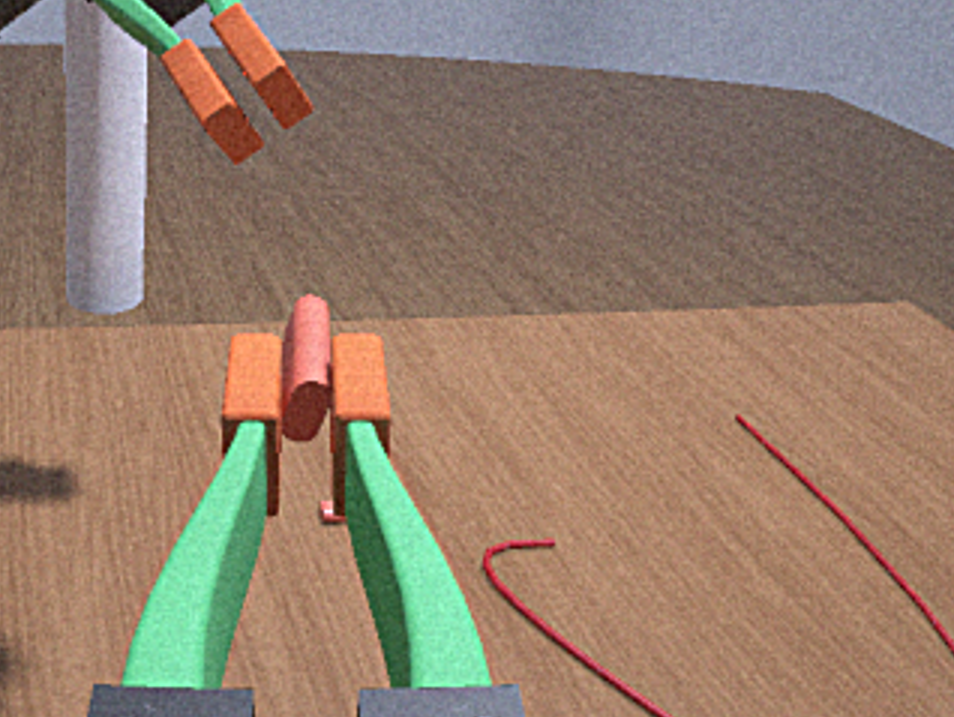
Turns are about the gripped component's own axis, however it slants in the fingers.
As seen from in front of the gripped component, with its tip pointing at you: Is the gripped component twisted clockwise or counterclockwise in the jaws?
counterclockwise
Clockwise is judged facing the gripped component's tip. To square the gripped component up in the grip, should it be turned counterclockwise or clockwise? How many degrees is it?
19° clockwise
